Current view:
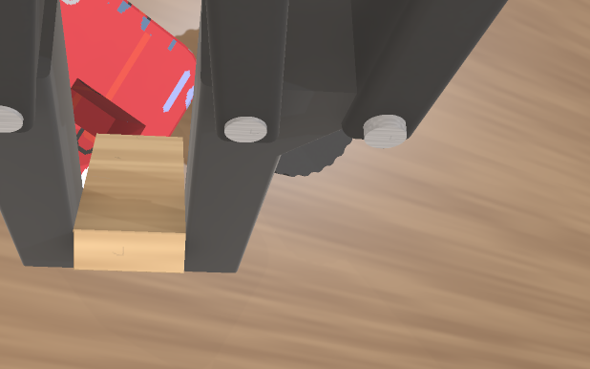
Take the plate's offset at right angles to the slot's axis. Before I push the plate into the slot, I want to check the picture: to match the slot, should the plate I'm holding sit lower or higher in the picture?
higher
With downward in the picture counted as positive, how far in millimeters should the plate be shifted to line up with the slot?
-4.2 mm
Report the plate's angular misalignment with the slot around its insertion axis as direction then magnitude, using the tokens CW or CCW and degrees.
CCW 35
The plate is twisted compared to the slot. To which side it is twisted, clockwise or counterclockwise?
Counterclockwise
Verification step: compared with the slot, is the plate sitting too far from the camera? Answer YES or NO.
YES
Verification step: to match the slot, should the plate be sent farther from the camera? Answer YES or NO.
NO
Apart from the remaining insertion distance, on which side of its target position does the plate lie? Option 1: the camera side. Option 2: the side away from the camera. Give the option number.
2
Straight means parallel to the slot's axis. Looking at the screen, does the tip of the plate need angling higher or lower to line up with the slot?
Lower
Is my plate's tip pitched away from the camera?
Yes.
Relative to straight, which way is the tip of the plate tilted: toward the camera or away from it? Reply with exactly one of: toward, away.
away
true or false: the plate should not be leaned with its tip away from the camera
true
